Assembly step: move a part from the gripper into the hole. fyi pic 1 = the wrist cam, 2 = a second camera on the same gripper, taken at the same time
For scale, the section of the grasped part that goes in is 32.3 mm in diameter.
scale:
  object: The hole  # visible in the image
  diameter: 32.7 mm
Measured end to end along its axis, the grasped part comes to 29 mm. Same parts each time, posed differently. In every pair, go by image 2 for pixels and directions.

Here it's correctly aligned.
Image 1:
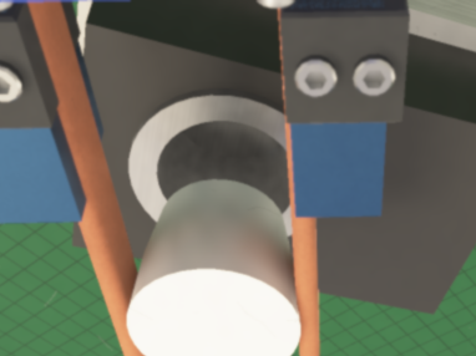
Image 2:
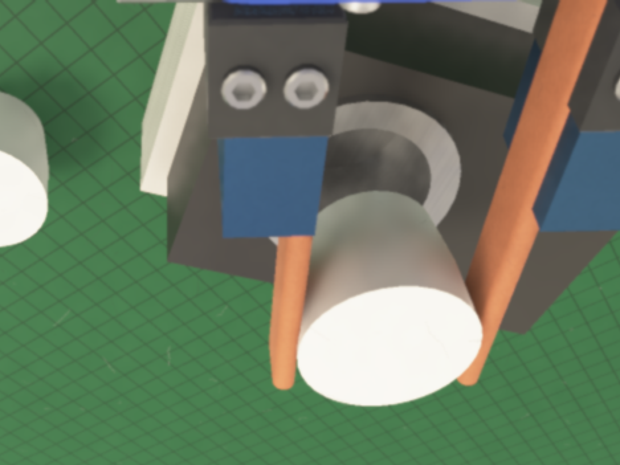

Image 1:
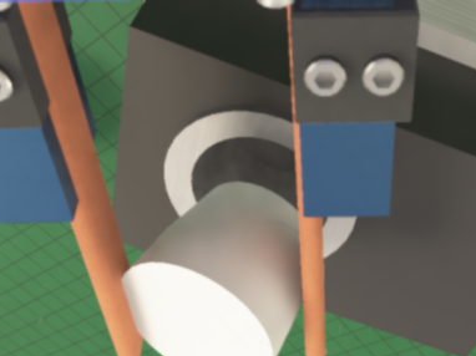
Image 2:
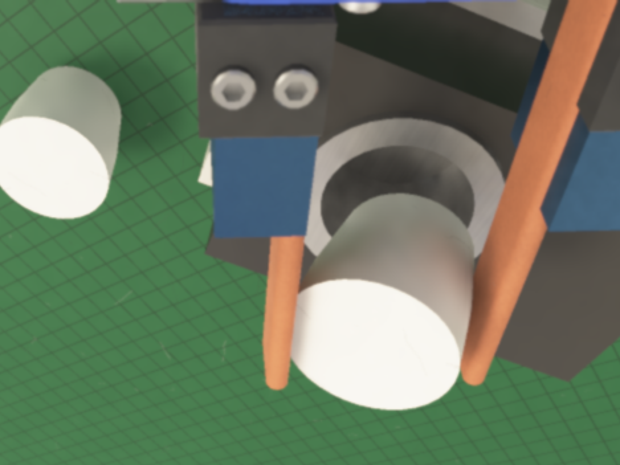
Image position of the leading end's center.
(406, 248)

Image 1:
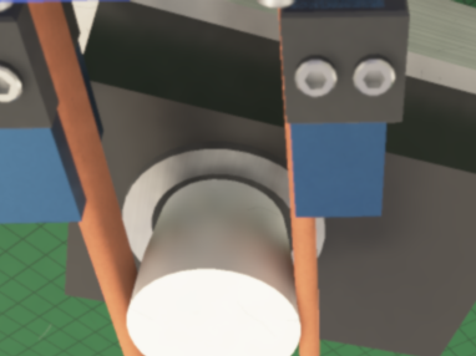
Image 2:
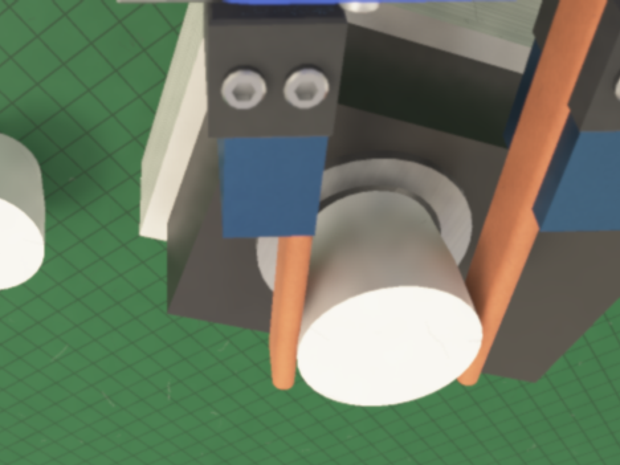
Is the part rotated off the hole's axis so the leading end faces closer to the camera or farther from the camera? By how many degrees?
0 degrees
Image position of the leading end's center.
(366, 243)

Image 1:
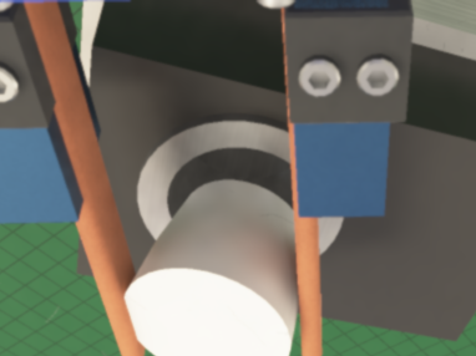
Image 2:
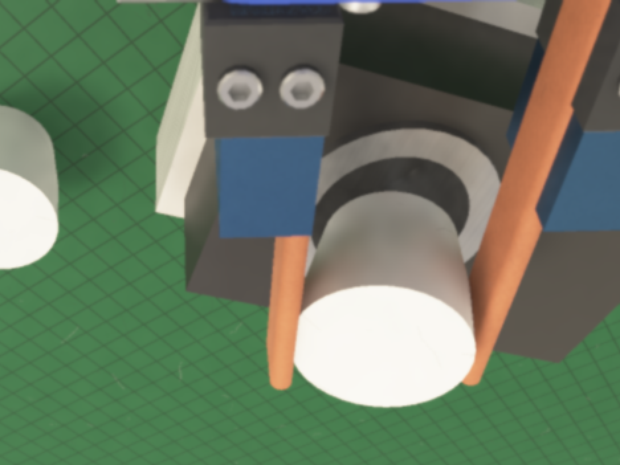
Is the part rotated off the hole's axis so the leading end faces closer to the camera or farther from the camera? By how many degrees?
4 degrees farther
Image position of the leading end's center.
(389, 244)

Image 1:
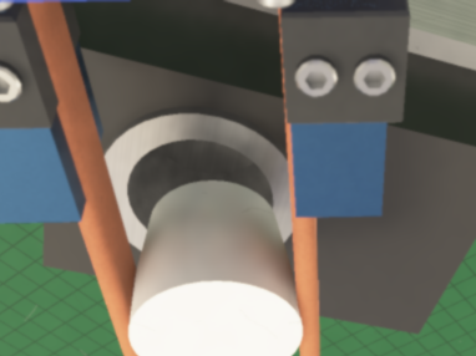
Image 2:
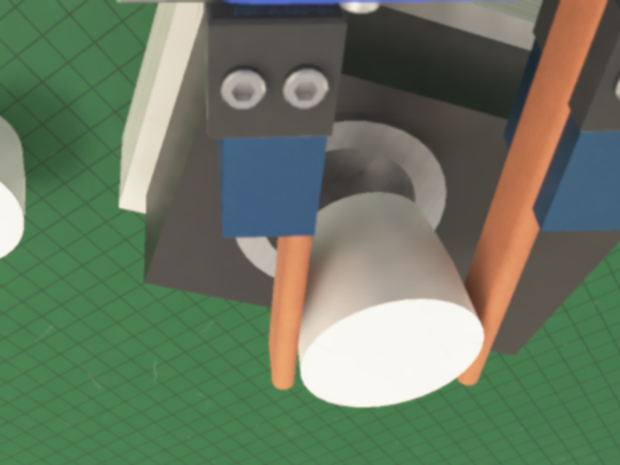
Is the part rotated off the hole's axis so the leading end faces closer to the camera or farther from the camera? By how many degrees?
5 degrees closer
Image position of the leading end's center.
(360, 241)
